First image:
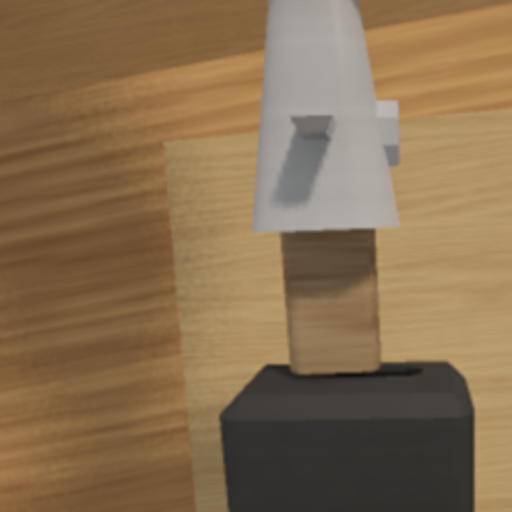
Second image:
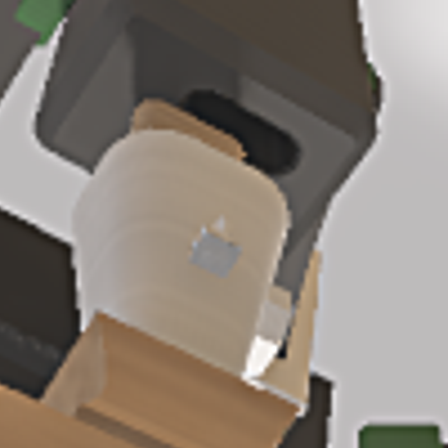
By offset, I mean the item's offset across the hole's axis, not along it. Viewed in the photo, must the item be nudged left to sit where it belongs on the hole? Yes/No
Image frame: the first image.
No
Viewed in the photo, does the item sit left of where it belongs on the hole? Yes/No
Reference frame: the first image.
Yes
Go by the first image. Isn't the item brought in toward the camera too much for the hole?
Yes
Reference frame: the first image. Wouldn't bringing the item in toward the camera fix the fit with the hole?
No
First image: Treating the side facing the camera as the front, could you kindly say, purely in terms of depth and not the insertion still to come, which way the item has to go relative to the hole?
Toward the back
